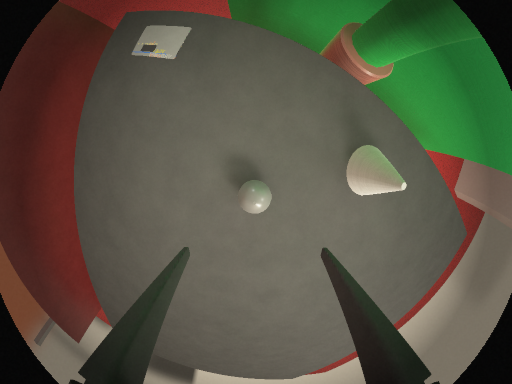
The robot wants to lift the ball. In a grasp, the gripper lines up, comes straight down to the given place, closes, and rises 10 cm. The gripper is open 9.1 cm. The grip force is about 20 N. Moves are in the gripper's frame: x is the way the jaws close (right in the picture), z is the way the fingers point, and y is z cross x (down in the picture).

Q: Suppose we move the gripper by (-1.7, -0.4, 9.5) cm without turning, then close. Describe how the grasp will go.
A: It's held firmly, and lifts cleanly.

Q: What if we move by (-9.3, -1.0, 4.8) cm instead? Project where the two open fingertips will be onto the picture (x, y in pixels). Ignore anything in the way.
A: (127, 205) and (202, 209)

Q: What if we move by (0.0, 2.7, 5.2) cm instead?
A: (210, 240) and (300, 241)
